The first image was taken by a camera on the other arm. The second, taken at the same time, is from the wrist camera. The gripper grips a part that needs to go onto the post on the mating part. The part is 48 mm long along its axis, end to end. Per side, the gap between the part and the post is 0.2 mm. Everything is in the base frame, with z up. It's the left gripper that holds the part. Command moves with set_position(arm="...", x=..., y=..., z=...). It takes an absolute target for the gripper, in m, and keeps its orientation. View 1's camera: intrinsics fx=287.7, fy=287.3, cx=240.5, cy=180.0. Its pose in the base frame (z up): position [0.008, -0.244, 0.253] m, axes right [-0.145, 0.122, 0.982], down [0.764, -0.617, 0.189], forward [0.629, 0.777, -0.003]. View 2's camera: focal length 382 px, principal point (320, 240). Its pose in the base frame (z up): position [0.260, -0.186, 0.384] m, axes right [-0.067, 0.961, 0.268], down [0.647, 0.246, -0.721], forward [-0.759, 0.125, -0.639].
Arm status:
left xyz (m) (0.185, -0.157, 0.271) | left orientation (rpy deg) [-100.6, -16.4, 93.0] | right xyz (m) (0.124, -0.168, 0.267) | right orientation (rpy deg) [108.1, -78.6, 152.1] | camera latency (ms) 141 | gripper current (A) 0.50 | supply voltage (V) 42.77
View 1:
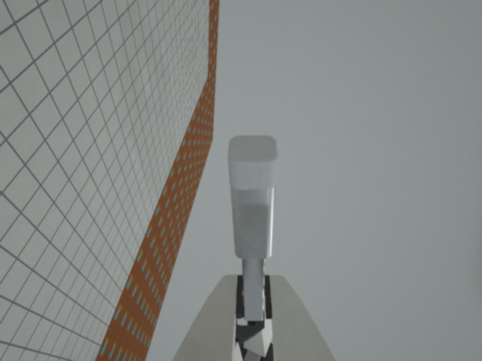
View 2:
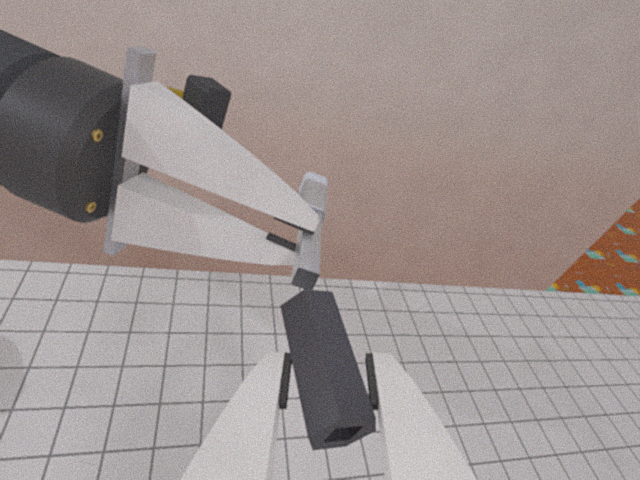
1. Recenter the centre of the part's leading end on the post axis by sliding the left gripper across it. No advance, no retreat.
set_position(arm="left", x=0.184, y=-0.160, z=0.275)
